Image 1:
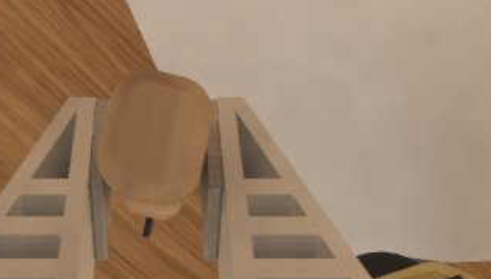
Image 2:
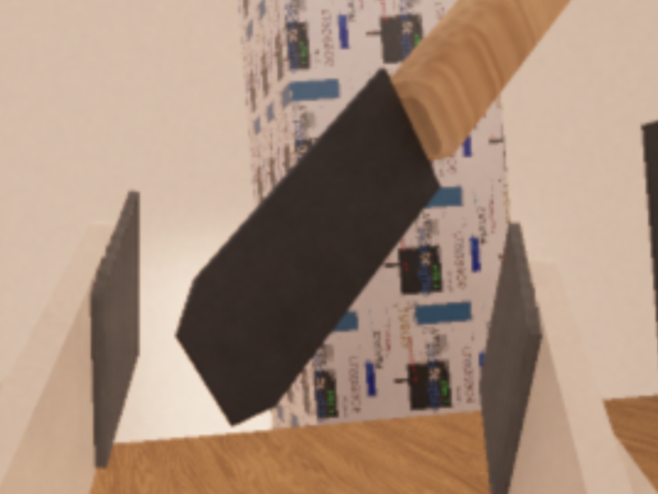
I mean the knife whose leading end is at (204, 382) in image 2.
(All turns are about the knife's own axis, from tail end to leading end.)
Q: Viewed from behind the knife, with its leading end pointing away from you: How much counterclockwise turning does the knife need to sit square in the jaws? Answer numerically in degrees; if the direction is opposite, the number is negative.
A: 14
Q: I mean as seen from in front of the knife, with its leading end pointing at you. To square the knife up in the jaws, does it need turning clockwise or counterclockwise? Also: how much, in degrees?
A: Clockwise, 14°
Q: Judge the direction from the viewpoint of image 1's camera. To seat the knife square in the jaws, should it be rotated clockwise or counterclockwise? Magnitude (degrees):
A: Counterclockwise, 14°
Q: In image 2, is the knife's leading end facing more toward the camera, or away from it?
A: Toward
